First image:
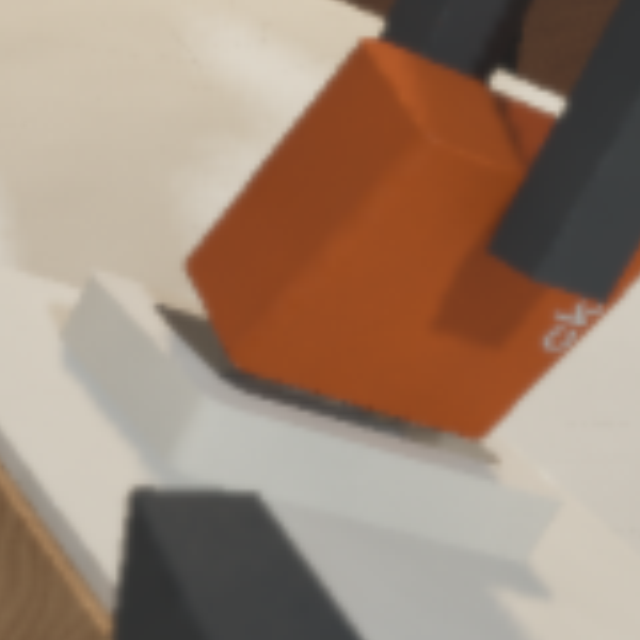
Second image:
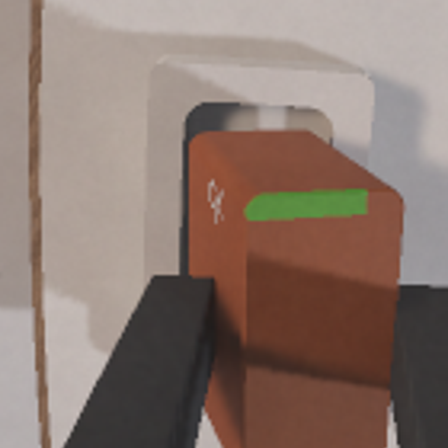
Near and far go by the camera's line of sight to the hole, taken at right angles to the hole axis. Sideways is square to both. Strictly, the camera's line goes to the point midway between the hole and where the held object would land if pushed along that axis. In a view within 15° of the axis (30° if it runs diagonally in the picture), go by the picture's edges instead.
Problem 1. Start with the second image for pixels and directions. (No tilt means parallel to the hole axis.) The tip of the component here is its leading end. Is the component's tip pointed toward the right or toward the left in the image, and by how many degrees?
Toward the left, 15.2°
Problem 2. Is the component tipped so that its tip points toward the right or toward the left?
Its tip points toward the left.
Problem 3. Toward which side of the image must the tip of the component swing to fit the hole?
Right
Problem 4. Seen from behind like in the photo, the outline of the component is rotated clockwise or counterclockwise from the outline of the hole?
counterclockwise
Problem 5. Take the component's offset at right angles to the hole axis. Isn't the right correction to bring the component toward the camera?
Yes
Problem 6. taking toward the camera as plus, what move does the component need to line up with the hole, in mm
+2 mm
